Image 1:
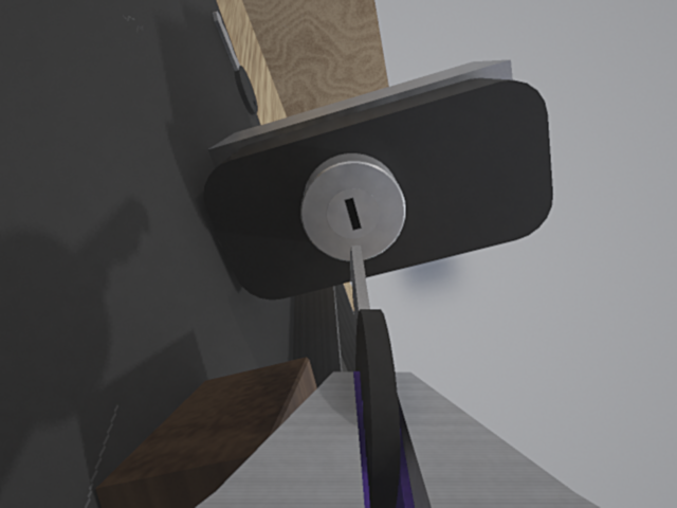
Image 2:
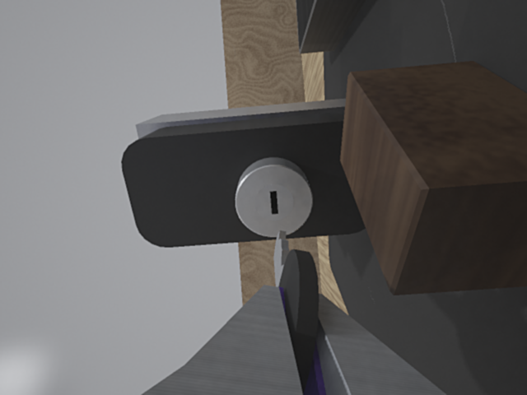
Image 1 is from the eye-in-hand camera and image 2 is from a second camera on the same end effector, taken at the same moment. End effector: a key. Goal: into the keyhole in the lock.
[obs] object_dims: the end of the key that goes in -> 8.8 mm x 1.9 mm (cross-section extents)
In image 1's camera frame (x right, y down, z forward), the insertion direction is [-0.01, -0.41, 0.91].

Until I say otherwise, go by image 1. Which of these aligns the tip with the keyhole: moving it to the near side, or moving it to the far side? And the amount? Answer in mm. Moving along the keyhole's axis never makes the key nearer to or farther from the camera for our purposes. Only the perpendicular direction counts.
0 mm
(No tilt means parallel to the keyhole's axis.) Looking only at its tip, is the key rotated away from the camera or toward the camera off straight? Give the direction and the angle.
Toward the camera, 7°
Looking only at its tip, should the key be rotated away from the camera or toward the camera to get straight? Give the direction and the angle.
Away from the camera, 7°
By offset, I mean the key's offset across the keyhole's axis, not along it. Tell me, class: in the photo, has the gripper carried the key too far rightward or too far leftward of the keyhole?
It has carried it too far leftward.
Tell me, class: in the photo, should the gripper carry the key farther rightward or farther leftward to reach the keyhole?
It should carry it farther rightward.
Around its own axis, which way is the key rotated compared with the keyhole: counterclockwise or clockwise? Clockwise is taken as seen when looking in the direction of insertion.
Clockwise
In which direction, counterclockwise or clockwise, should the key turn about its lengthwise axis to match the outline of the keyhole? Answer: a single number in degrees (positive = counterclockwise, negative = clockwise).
16
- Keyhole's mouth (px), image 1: [353, 214]
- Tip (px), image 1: [354, 256]
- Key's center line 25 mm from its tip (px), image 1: [364, 335]
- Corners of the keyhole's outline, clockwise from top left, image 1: [344, 199], [353, 197], [361, 228], [352, 230]
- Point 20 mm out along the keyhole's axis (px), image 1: [356, 241]
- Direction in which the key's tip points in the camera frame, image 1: [-0.03, -0.51, 0.86]
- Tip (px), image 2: [279, 240]
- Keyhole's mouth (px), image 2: [274, 202]
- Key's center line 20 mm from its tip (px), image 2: [283, 272]
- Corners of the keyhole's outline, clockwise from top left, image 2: [269, 191], [276, 190], [278, 213], [271, 214]
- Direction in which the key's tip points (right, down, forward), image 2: [0.00, -0.24, 0.97]
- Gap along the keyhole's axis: 29 mm
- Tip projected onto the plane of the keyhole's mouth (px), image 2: [276, 203]
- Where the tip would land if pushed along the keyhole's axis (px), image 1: [350, 213]
